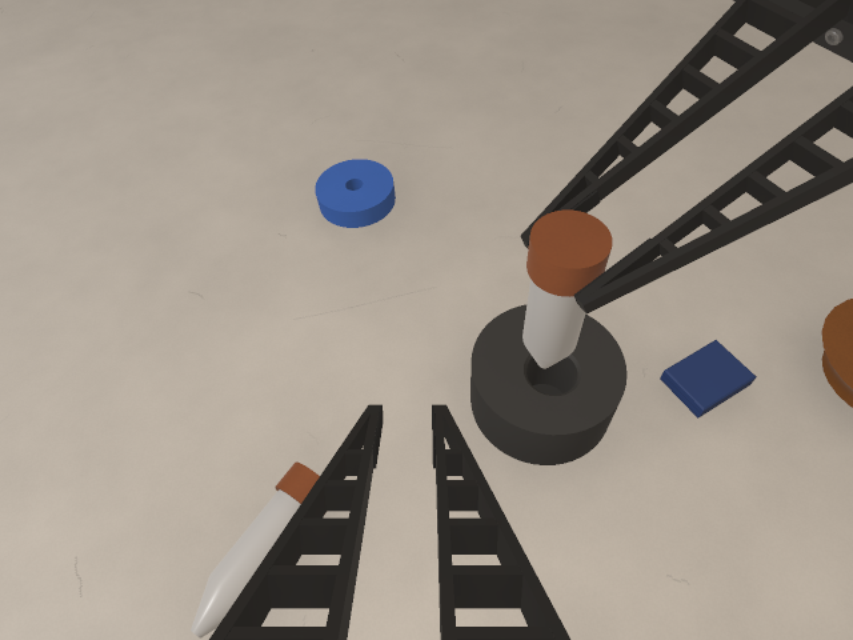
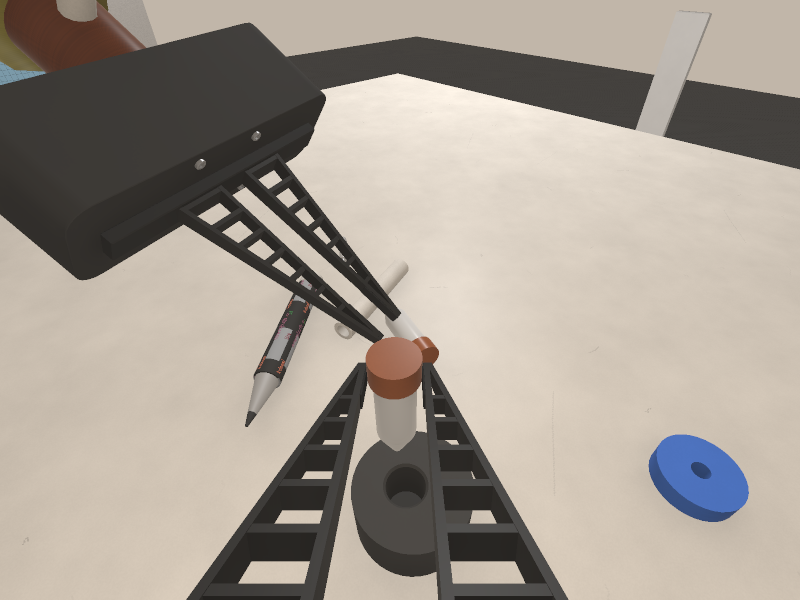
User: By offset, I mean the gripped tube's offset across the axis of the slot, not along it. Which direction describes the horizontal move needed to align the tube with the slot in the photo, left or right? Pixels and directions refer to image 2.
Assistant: Right
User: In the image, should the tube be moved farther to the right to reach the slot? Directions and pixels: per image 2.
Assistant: Yes
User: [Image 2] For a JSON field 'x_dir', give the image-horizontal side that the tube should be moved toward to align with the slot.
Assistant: right
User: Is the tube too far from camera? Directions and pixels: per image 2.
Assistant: Yes
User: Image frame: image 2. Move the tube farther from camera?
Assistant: No
